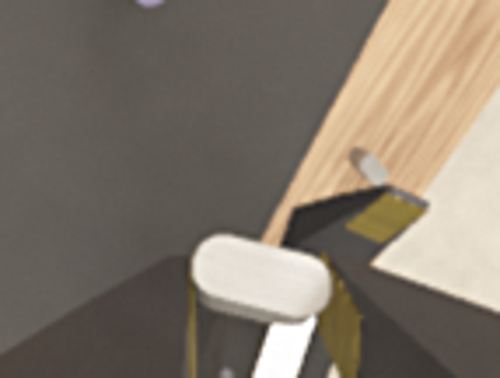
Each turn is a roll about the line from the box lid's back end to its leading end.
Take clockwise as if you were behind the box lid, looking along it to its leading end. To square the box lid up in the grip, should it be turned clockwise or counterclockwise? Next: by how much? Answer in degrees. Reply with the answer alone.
counterclockwise, 15°
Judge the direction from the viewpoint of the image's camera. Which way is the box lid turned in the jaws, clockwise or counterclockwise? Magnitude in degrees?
clockwise, 15°
